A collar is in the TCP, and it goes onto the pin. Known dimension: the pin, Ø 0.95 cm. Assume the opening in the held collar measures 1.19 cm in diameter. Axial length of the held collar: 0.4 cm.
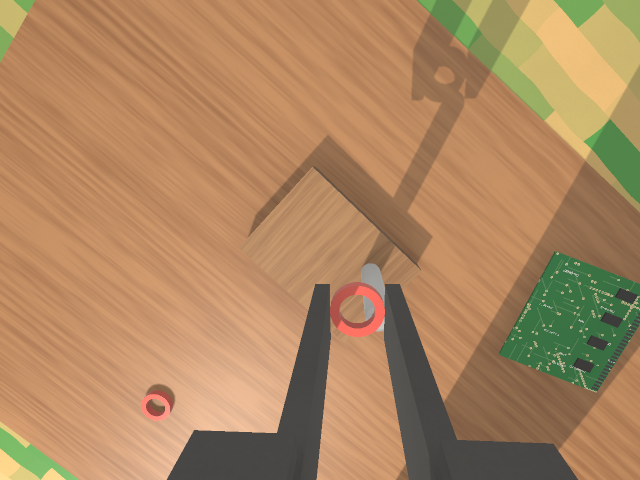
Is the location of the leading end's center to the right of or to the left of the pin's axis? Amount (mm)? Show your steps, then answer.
Leading end at [357, 306], pin at [379, 320]
Gap along the axis ≈ 1.8 mm
Pushed straight on, it lands at [356, 304]
Its miss has a component of 20.3 px to the left
Scale that way ≈ 2.91 px/mm
Offset = 20.3 / 2.91 = 7.0 mm
Final answer: 7.0 mm left
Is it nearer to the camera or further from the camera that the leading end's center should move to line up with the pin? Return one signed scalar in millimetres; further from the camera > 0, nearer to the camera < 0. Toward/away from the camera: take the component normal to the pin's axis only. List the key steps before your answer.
Leading end at [357, 306], pin at [379, 320]
Gap along the axis ≈ 1.8 mm
Pushed straight on, it lands at [356, 304]
Its miss has a component of 17.6 px nearer to the camera
Scale that way ≈ 2.71 px/mm
Offset = 17.6 / 2.71 = 6.5 mm
Final answer: 6.5
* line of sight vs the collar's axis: 22°
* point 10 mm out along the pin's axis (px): [381, 333]
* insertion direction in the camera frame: [0.08, -0.21, 0.97]
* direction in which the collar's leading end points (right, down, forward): [0.08, -0.21, 0.97]
